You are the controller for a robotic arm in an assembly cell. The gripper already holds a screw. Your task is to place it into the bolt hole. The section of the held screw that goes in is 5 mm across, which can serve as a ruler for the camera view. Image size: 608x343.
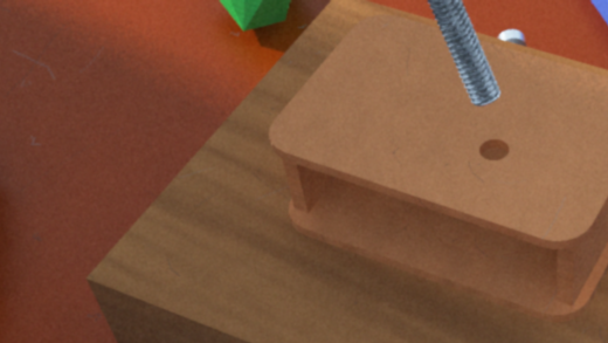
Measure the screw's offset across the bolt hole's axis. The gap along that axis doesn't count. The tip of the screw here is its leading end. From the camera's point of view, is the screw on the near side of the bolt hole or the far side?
The near side.
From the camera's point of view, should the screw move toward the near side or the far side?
Toward the far side.
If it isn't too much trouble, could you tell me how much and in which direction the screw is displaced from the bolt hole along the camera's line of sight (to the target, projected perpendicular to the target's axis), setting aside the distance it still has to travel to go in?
6 mm toward the camera
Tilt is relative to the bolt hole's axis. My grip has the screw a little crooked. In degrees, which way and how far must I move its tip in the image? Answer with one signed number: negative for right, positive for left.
18°
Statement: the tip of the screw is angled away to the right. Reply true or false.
true
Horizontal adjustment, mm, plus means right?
1 mm
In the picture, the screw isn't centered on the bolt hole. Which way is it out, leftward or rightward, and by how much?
Leftward, 1 mm
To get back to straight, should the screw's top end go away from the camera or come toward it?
Toward
